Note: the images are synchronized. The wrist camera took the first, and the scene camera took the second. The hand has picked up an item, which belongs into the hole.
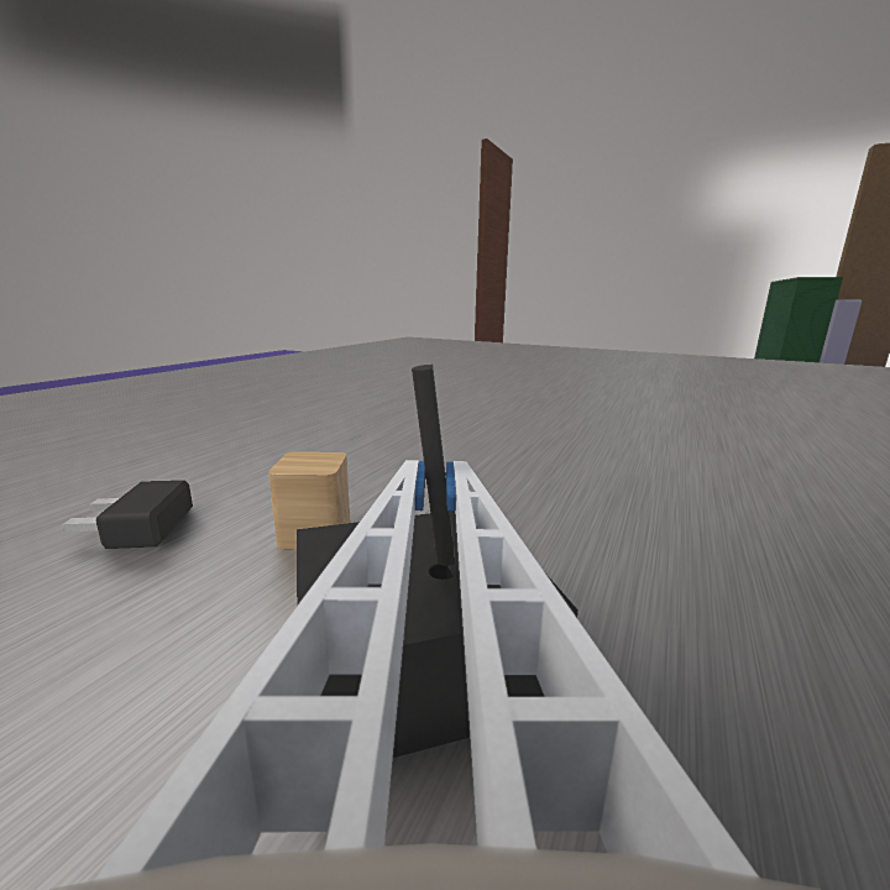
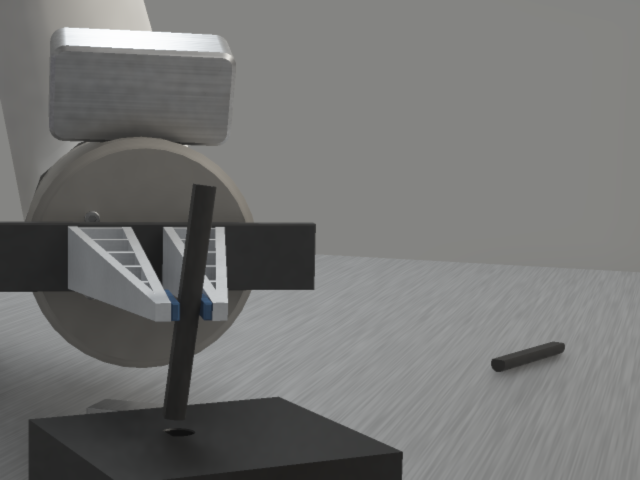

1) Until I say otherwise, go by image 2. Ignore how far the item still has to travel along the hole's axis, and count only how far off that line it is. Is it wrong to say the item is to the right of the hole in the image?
Yes

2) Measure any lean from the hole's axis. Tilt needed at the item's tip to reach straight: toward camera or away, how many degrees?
Away, 3.2°

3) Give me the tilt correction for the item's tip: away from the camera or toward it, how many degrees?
Away from the camera, 3.2°

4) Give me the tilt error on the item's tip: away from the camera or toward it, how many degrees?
Toward the camera, 3.2°

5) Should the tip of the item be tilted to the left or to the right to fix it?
The tip should be tilted to the right.
